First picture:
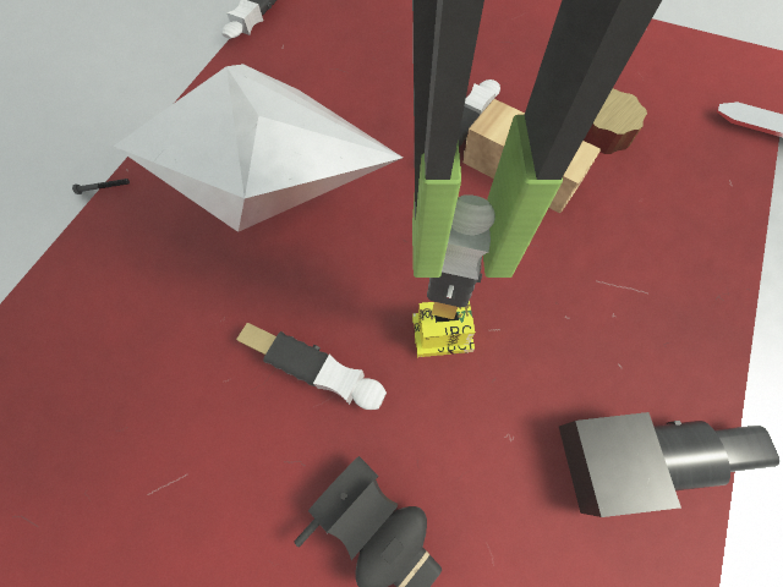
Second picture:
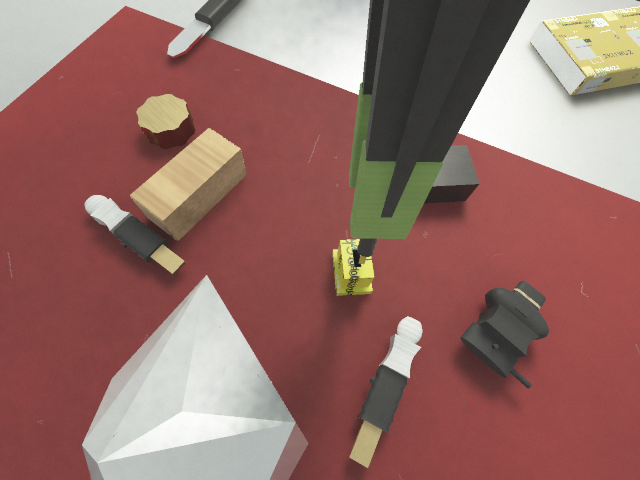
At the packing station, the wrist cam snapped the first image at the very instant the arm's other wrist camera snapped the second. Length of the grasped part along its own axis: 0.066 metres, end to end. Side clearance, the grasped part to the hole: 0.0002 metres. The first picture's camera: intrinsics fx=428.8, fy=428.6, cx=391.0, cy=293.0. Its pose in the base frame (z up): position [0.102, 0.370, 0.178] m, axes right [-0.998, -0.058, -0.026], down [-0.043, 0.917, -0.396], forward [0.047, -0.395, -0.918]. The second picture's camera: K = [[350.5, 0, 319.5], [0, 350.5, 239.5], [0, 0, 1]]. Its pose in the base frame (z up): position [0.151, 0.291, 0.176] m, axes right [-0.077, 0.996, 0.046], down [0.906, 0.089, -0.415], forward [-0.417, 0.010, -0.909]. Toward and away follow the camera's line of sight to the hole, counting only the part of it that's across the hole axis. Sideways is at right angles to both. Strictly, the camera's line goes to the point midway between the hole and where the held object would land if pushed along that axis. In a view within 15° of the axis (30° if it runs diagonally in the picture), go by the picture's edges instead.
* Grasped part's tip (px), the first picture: (443, 313)
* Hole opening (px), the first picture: (446, 317)
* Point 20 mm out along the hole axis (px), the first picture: (452, 297)
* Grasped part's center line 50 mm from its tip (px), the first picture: (463, 238)
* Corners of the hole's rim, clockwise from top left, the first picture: (435, 314), (457, 312), (458, 320), (436, 322)
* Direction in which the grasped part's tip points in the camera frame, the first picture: [0.00, 0.44, 0.90]
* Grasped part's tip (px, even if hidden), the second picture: (363, 255)
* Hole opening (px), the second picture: (356, 258)
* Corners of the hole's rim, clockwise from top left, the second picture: (352, 249), (358, 249), (361, 266), (354, 267)
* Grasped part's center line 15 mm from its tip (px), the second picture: (367, 241)
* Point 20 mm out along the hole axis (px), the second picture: (363, 240)
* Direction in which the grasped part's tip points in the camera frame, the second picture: [0.00, 0.44, 0.90]
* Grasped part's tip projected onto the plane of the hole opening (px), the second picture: (360, 262)
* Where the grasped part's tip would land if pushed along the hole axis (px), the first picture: (441, 321)
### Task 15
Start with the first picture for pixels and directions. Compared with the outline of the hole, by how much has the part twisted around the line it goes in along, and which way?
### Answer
Clockwise, 19.4°.
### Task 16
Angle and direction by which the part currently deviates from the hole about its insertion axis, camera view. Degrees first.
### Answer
19.4° clockwise
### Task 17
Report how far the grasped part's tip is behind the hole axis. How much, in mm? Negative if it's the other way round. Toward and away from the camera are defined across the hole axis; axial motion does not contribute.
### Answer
-2.2
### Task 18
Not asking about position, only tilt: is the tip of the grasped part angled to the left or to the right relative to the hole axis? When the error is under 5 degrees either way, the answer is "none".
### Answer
none
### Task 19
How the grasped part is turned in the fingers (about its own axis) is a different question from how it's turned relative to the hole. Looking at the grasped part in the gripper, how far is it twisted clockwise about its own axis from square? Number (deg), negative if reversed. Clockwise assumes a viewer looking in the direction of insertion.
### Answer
14.2
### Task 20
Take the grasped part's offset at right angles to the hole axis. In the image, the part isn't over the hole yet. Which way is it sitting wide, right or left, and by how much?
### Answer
Left, 1.6 mm
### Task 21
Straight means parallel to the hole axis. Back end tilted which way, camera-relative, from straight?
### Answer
Away from the camera.
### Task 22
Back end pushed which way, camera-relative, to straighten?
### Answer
Toward the camera.
